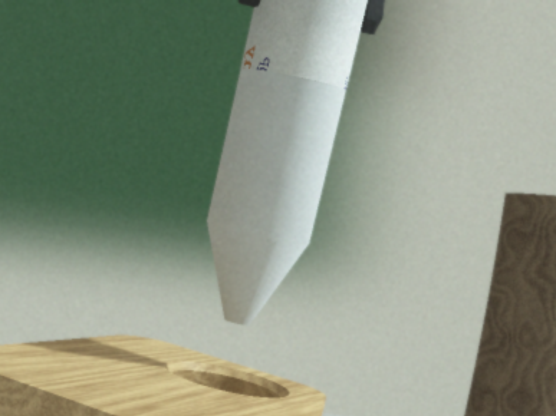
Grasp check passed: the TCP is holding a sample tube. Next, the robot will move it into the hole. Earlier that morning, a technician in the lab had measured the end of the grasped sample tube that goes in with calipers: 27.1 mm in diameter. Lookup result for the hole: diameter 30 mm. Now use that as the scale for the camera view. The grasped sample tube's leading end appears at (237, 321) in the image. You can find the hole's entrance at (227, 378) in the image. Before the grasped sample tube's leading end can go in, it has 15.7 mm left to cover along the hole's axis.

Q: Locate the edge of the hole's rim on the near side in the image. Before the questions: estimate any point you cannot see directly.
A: (224, 389)
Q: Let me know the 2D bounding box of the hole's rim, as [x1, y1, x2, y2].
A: [172, 363, 282, 395]
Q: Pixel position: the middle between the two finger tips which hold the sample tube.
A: (311, 12)
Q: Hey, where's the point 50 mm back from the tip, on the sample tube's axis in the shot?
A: (280, 133)
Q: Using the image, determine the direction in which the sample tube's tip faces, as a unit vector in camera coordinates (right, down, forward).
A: [-0.20, 0.96, 0.18]
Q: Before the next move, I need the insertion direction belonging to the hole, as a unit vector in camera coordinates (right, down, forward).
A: [-0.20, 0.96, 0.18]
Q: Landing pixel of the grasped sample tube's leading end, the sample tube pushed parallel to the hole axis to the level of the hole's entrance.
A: (224, 378)
